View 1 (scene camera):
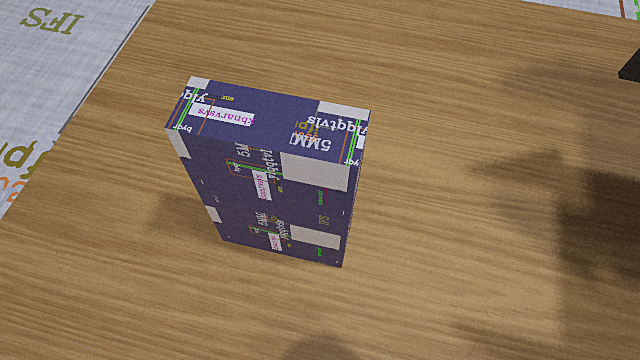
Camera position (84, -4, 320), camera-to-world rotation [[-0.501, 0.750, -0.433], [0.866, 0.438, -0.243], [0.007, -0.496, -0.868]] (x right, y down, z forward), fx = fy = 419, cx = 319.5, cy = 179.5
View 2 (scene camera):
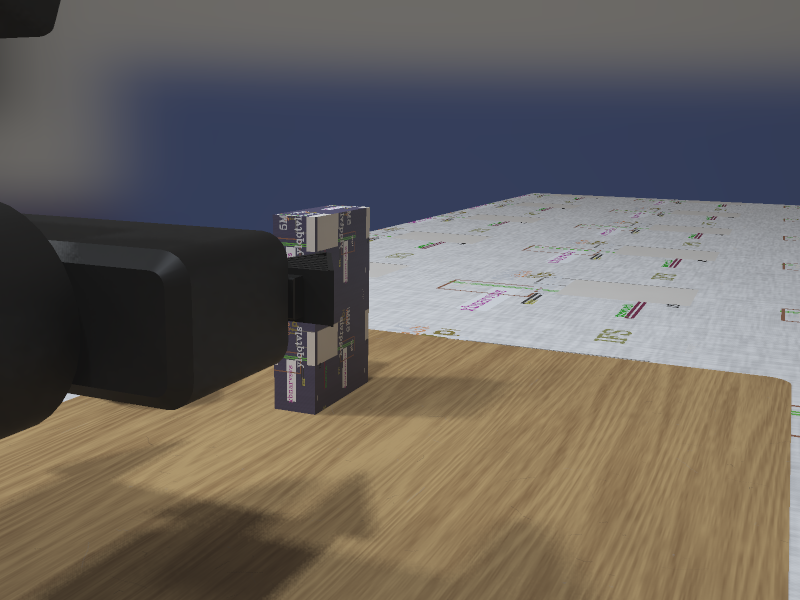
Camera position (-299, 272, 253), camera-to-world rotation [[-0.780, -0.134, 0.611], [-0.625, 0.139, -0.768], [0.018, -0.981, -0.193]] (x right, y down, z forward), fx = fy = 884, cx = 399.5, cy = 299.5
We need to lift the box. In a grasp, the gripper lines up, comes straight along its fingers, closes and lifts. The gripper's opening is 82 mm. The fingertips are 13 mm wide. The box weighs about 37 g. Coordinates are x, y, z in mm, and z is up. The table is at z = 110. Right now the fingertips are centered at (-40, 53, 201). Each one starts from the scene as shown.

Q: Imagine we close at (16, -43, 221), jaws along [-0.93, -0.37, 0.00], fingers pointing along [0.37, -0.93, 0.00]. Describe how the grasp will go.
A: The fingers miss it, and close on air.

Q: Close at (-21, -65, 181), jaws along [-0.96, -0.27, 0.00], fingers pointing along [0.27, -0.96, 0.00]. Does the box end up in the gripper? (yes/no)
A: no

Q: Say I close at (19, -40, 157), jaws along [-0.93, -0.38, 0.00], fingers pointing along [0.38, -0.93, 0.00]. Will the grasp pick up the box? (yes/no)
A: yes

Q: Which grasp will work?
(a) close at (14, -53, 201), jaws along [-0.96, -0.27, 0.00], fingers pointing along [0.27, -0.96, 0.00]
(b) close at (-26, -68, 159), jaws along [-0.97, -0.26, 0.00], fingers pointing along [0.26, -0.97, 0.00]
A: (a)

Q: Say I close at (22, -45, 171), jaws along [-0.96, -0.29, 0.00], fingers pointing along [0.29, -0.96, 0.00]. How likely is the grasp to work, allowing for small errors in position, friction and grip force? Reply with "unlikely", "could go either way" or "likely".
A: likely
